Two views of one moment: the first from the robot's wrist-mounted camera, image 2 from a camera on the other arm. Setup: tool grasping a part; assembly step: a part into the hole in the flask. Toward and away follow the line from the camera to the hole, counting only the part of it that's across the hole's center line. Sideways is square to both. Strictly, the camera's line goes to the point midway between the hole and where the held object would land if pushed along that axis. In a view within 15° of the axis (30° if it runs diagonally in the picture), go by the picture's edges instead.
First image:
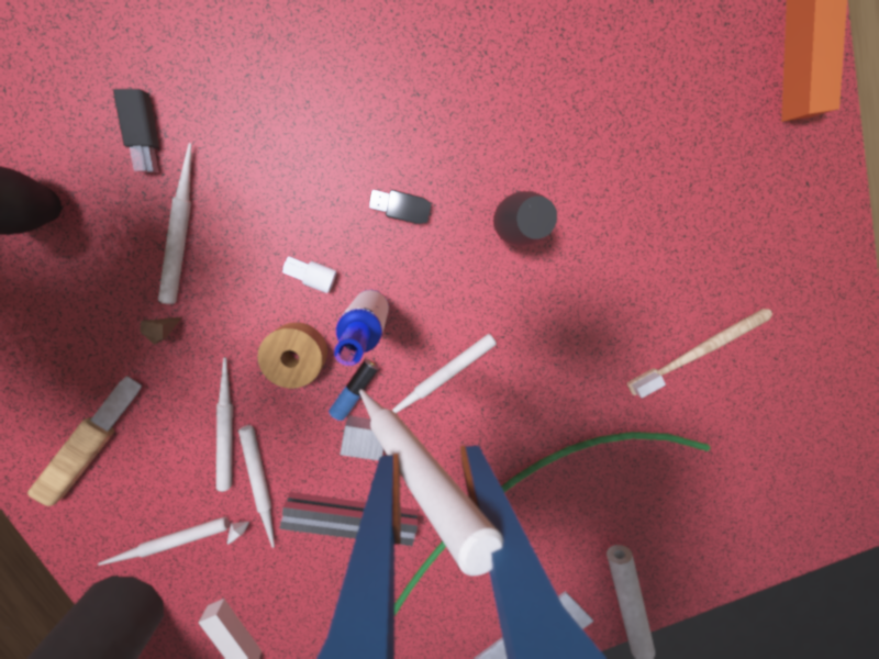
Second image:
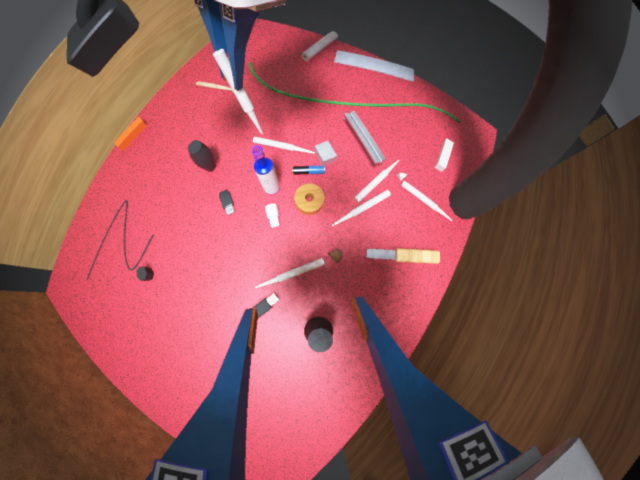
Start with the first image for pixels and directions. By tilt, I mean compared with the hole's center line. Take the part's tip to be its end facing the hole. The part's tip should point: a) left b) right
b
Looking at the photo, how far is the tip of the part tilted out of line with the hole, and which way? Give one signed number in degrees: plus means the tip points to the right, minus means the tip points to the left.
-17°
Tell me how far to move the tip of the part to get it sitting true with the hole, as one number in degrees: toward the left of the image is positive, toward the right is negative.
-17°
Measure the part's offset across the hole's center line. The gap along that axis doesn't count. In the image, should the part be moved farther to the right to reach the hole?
No
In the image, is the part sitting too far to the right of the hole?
Yes
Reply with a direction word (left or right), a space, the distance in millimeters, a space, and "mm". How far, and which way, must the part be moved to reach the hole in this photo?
left 11.4 mm
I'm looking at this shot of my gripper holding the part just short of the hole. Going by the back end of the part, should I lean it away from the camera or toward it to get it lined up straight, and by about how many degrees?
Away from the camera, 10°
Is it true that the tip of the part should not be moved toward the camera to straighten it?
No
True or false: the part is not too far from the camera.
False
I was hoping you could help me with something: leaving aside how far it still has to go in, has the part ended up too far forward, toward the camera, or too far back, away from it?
back
